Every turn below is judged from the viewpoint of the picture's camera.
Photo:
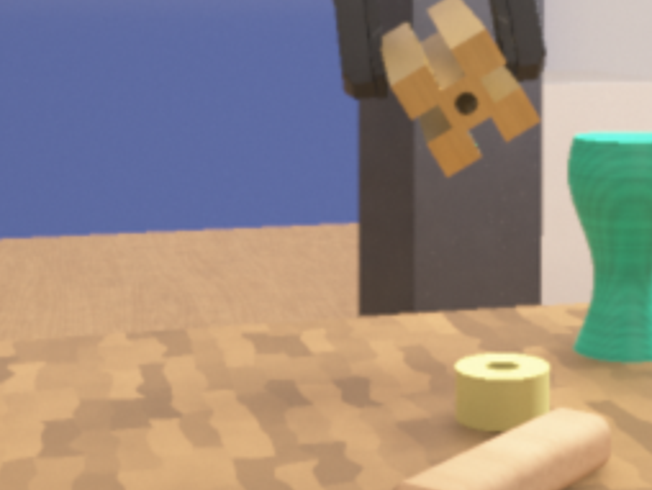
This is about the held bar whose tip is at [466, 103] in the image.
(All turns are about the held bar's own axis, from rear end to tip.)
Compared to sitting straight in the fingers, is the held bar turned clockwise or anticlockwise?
anticlockwise
